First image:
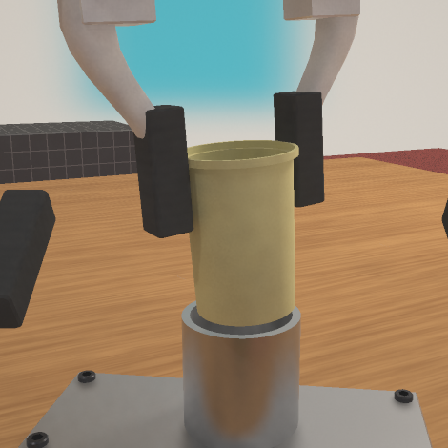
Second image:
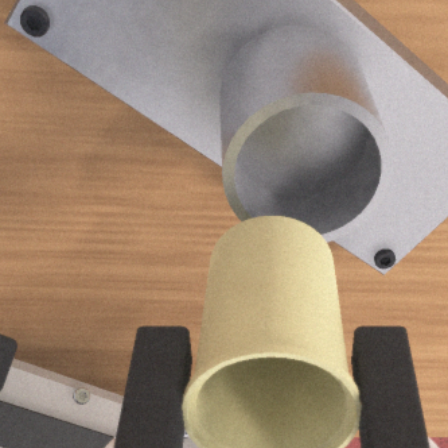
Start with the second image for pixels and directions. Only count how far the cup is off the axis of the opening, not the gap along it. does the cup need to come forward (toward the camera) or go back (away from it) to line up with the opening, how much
forward, 15.8 mm
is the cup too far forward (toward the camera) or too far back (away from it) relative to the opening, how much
too far back, 15.8 mm
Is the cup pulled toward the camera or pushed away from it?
pushed
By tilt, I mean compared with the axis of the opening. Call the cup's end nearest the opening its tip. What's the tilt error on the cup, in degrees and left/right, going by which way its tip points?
4° right
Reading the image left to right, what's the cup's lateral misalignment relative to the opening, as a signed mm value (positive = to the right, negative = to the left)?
-11.3 mm
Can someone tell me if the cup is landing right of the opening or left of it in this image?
It's landing left of it.
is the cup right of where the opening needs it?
no
